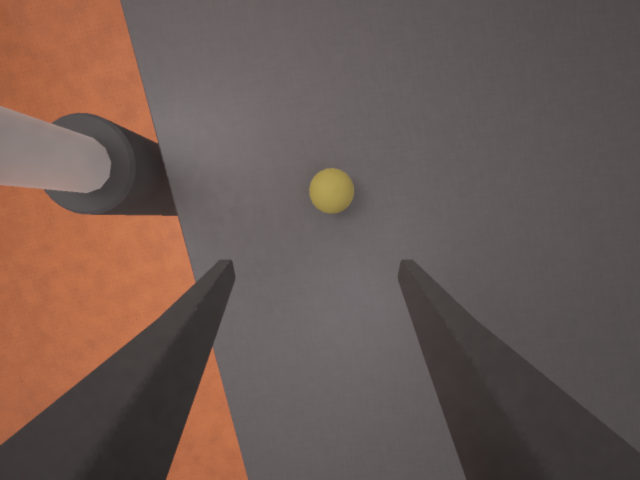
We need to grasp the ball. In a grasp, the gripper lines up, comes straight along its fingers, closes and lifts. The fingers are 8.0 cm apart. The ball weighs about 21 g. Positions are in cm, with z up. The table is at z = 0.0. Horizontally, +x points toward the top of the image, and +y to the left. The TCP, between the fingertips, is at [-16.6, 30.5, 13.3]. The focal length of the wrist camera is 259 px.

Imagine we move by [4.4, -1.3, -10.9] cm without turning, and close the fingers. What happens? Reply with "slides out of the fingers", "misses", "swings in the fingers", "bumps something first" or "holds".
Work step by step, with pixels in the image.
Open fingertips: [286, 195] and [376, 195]
Their height above the table: 2.4 cm
Way in: clear.
The fingers overlap it by 1.4 cm from their tips.
Width at the pads: 3.7 cm
Once gripped, the pads press on it about 10° from head-on.
Weight: about 21 g
Center of mass: [331, 191]
The pads can hold that.
Answer: holds

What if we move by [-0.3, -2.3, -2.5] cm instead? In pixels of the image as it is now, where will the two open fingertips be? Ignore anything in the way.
[288, 264] and [425, 264]

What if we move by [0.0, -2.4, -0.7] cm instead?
[285, 266] and [441, 266]
